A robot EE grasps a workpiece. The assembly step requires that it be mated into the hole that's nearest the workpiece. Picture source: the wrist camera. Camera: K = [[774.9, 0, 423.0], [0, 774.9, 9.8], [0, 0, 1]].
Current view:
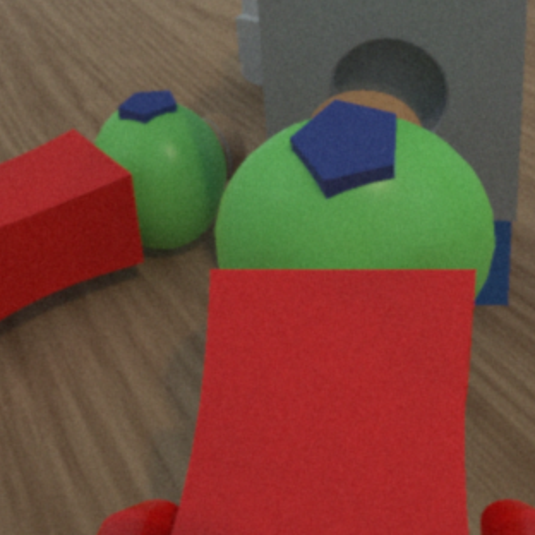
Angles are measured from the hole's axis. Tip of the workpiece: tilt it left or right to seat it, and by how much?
Right by 4.3°
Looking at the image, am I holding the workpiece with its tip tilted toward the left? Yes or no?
Yes
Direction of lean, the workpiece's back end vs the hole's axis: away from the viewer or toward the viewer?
Away
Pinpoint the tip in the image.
(365, 130)
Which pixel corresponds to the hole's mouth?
(388, 95)
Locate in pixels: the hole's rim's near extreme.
(397, 41)
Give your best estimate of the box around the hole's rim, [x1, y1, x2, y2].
[329, 41, 446, 147]
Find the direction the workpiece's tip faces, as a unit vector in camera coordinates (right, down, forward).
[0.00, -0.60, 0.80]
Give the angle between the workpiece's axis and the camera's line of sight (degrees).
46.0
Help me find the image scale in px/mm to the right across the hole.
7.0
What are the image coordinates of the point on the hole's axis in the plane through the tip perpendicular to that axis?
(382, 134)
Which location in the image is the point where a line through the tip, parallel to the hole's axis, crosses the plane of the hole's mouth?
(372, 92)
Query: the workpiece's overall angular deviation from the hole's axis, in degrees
18.2
